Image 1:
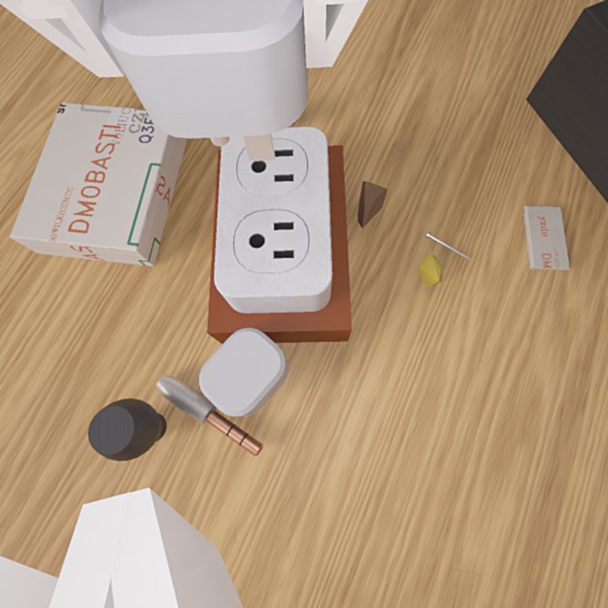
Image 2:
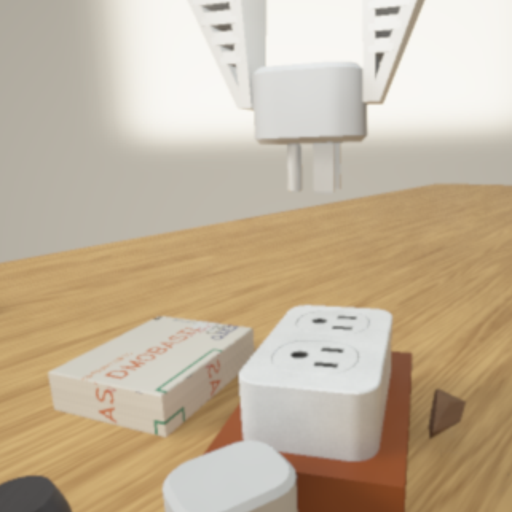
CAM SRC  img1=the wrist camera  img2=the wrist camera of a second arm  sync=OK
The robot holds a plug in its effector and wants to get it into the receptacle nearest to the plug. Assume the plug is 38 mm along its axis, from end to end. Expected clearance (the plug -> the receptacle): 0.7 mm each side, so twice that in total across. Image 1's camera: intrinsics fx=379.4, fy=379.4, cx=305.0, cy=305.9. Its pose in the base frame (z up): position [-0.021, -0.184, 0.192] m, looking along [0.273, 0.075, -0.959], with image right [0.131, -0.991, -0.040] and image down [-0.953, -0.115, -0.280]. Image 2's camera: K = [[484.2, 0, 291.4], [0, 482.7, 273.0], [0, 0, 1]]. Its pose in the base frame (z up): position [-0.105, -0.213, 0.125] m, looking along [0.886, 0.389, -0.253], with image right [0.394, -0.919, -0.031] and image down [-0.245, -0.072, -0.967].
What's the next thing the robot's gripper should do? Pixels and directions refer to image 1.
It's lined up and straight, so push it straight in.
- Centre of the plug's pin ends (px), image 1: [243, 139]
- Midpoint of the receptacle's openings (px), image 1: [271, 240]
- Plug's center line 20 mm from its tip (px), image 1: [224, 71]
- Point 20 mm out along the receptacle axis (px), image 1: [264, 215]
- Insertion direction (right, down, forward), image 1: [0.04, 0.28, 0.96]
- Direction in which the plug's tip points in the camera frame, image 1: [0.04, 0.28, 0.96]
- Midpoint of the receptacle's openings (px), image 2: [315, 356]
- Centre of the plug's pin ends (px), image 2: [312, 191]
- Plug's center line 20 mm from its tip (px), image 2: [311, 128]
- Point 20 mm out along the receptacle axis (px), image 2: [314, 303]
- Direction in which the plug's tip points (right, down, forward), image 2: [0.03, 0.97, 0.25]
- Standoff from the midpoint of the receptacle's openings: 59.1 mm
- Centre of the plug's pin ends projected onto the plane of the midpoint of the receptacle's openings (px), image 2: [316, 356]
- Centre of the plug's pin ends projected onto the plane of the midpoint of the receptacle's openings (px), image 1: [271, 240]
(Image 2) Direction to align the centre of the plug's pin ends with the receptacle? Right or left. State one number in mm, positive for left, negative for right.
+0.3
